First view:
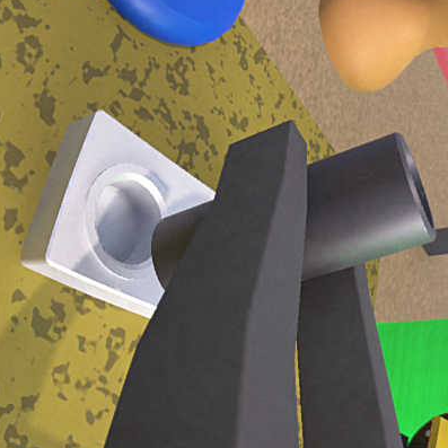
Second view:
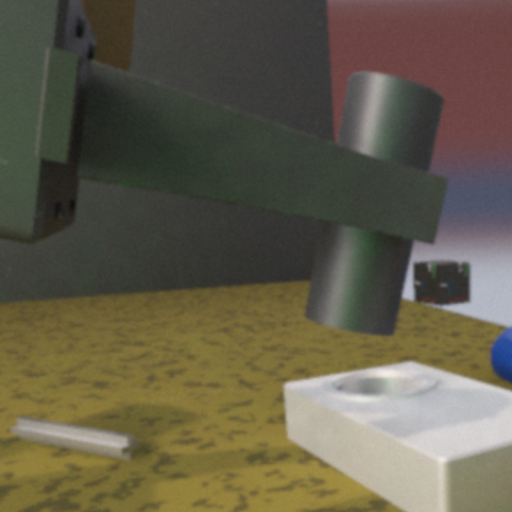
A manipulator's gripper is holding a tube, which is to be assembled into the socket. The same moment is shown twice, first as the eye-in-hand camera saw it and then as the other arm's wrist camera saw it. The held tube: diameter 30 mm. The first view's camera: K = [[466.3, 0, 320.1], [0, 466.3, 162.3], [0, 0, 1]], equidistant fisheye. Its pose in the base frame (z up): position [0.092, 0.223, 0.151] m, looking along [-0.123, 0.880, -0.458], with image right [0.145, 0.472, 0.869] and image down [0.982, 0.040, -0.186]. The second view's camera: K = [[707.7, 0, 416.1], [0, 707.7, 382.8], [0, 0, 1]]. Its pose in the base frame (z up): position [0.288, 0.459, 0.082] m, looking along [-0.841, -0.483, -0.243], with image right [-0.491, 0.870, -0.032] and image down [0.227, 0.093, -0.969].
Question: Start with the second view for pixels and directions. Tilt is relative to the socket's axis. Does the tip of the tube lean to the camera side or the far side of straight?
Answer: It leans to the camera side, by 2°.
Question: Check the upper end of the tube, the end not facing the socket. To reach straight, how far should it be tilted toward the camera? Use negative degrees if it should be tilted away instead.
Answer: 2°
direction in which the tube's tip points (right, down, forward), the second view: [-0.21, 0.96, 0.19]
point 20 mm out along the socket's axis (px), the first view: (172, 214)
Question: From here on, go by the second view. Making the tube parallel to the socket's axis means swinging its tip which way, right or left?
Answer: right
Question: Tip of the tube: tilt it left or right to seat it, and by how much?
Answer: Right by 14°
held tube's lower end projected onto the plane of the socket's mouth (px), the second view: (353, 391)
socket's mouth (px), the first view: (133, 221)
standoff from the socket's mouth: 22.8 mm
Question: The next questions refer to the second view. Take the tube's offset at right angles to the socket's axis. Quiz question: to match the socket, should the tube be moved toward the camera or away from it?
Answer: Away from it
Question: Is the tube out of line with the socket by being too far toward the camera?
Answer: Yes
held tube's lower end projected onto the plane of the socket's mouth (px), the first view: (137, 265)
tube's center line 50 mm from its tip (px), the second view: (380, 170)
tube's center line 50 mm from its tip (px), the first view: (330, 215)
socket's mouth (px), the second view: (379, 381)
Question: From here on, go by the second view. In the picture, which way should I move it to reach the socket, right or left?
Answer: right
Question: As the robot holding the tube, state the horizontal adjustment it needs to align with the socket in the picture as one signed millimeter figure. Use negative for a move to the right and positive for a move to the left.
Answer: -9.2 mm
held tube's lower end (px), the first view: (182, 262)
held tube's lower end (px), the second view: (349, 324)
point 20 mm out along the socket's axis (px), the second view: (377, 325)
